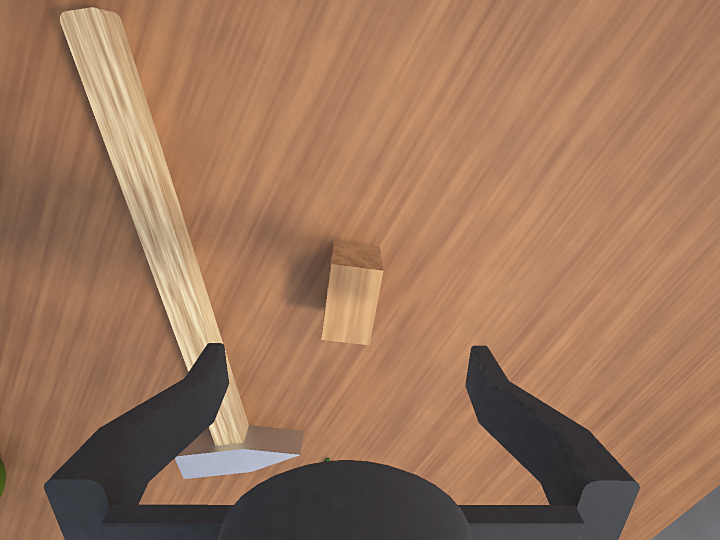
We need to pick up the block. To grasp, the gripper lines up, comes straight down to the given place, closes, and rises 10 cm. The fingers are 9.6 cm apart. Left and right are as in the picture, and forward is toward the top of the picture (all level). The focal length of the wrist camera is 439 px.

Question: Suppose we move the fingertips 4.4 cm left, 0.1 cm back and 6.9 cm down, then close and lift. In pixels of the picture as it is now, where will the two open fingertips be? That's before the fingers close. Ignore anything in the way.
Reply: (179, 288) and (357, 290)

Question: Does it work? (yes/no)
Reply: no

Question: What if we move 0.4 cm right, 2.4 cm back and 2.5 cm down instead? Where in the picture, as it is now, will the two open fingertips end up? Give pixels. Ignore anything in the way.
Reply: (255, 373) and (458, 375)

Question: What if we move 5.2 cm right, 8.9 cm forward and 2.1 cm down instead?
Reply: (358, 123) and (624, 129)

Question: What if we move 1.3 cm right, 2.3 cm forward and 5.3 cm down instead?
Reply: (276, 257) and (473, 260)

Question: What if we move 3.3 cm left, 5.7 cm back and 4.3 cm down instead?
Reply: (199, 402) and (377, 403)

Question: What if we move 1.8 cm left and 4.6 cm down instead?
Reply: (213, 306) and (408, 309)

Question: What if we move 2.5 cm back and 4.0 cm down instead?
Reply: (254, 356) and (443, 357)

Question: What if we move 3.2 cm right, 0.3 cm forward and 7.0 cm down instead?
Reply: (319, 279) and (496, 282)

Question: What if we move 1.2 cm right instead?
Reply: (258, 364) and (498, 366)
